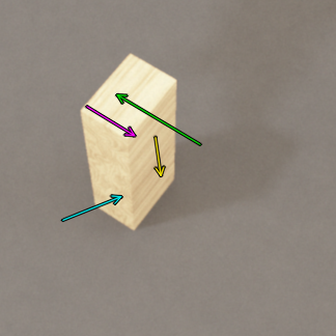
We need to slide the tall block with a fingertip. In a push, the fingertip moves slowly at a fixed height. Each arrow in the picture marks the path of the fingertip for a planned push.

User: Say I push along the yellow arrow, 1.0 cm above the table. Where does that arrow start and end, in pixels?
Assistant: From [155, 137] to [160, 175]

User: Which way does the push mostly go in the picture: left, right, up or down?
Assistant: down

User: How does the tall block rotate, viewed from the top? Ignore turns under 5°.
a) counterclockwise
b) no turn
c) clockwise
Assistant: c
